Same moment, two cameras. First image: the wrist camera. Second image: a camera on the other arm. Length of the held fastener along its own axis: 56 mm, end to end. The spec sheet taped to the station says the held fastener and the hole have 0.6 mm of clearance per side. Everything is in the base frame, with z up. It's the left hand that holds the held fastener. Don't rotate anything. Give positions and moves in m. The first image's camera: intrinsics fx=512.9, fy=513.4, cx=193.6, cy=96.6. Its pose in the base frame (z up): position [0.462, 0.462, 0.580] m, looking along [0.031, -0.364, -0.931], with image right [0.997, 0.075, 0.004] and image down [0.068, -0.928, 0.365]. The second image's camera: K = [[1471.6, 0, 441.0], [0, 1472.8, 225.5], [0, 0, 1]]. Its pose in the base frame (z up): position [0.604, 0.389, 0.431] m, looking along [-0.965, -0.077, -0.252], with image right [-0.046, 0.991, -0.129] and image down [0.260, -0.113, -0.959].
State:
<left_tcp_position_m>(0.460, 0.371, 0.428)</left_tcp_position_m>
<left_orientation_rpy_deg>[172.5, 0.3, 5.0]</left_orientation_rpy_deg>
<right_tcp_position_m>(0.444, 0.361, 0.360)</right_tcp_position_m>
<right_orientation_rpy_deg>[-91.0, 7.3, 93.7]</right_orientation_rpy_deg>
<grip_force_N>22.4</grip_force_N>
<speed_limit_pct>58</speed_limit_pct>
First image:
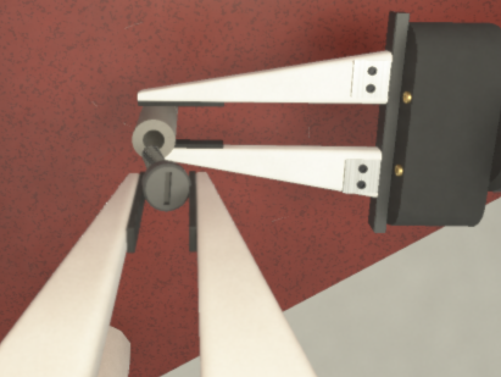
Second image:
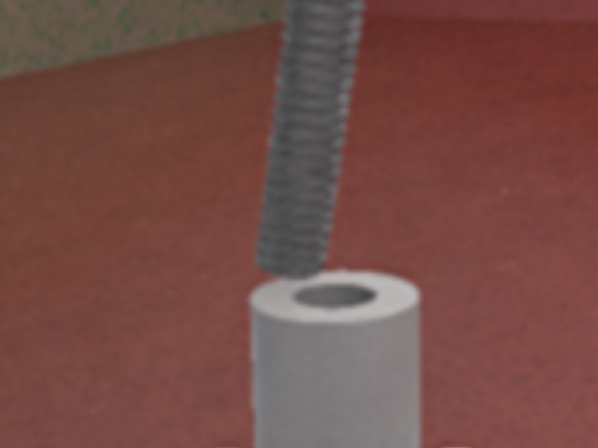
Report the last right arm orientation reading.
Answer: [-91.0, 7.3, 93.7]

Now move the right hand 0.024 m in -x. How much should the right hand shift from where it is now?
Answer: (-0.024, 0.000, 0.000)
